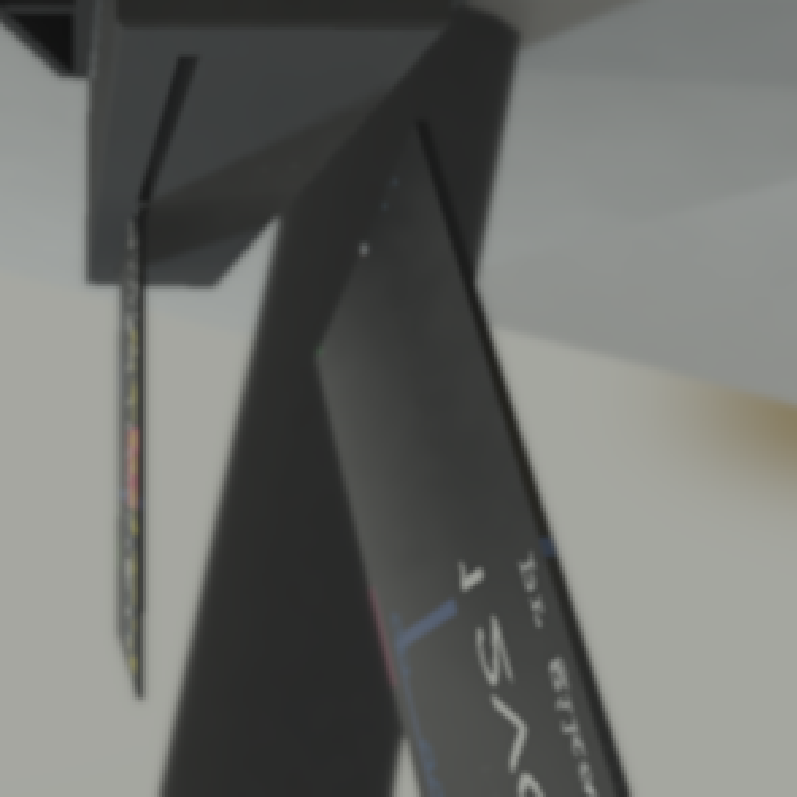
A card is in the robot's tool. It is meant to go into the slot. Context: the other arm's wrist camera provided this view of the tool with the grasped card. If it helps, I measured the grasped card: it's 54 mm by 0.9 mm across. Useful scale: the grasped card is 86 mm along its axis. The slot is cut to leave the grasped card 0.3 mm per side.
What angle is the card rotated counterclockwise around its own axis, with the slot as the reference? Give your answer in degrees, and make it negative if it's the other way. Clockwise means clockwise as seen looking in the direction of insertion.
1.2
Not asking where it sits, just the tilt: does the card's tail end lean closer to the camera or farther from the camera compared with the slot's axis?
closer
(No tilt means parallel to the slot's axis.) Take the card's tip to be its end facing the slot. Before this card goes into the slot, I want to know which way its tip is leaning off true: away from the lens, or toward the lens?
Away from the lens
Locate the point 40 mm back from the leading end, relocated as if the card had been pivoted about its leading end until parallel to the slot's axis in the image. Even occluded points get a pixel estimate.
(376, 736)
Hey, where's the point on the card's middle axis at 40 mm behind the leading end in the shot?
(486, 744)
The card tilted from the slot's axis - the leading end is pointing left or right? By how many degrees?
left, 10.5°
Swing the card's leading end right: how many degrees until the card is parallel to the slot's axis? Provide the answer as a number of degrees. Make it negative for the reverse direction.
10.5
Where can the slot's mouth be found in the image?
(161, 145)
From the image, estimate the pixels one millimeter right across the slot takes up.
11.3
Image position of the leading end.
(360, 261)
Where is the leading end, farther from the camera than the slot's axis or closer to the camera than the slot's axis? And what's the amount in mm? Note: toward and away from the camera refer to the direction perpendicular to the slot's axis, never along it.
farther, 7.9 mm
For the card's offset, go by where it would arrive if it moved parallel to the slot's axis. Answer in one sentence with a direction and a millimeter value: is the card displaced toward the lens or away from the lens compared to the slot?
It is displaced 7.9 mm away from the lens.
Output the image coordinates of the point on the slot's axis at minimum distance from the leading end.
(161, 246)
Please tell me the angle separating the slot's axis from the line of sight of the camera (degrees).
76.6°
